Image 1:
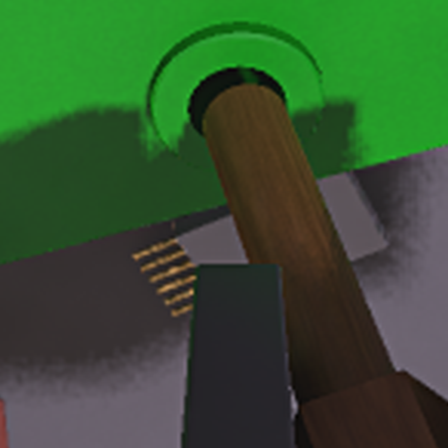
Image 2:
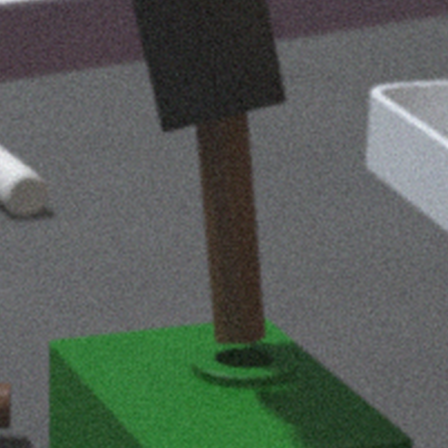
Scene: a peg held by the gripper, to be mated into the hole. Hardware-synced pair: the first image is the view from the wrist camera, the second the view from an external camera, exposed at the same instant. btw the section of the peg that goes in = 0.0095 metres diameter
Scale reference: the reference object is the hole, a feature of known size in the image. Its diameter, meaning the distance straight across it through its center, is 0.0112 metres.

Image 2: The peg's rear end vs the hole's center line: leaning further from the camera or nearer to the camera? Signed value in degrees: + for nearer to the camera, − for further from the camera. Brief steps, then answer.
If it were straight, the peg would be seen about 70° from end-on
It's seen about 76° from end-on
Its rear end leans 76 - 70 = 6° further from the camera, so its tip points nearer to the camera
=> -6

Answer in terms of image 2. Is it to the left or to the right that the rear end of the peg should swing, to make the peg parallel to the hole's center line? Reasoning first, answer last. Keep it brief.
Tip at (240, 338)
30 mm back along its center line: (226, 176)
If it were straight, that would be at (246, 179)
The difference has a component of 20.1 px to the left
At about 5.58 px/mm, that's 20.1 / 5.58 = 3.6 mm
Its rear end leans asin(3.6 / 30) = 7° that way, so its tip points to the right
=> right

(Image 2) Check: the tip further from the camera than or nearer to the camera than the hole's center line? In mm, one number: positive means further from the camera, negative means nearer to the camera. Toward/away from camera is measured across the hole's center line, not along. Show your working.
Image 2: tip at (240, 338), hole at (244, 357)
Image 1: tip at (244, 122), hole at (237, 107)
Let g be the gap along the axis, d the offset away from image 2's camera, and s the offset to the right in image 2
s ≈ -0.8 mm
In image 2 it looks 3.6 mm out along the axis: 0.94 g + 0.34 d = 3.6
In image 1 it looks 0.6 mm across the axis (right is positive): 0.97 d - 0.23 s = 0.6
Solving: g = 3.7 mm, d = 0.4 mm
=> 0.4
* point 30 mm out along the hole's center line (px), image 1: (262, 288)
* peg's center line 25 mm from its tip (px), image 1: (293, 250)
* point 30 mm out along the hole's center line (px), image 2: (250, 200)
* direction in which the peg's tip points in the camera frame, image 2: [0.12, 0.93, 0.34]
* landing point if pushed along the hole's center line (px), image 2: (239, 356)
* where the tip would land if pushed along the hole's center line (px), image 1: (241, 101)
